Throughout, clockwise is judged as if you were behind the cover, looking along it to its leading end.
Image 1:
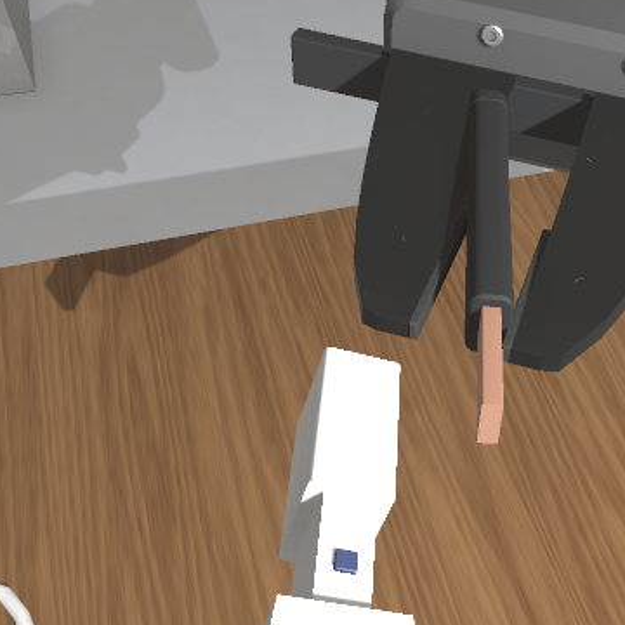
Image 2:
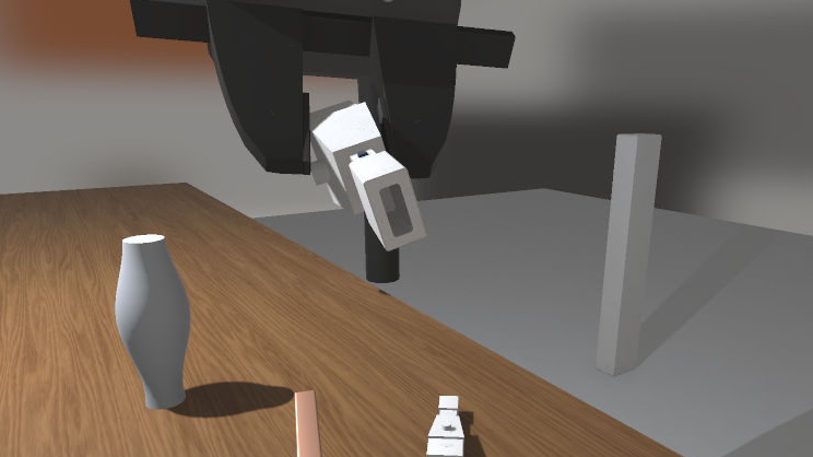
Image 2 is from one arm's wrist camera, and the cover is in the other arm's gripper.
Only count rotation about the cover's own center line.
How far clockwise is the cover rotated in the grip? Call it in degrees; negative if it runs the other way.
20.8
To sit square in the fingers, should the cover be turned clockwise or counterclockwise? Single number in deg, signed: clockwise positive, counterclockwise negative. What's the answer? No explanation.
-20.8
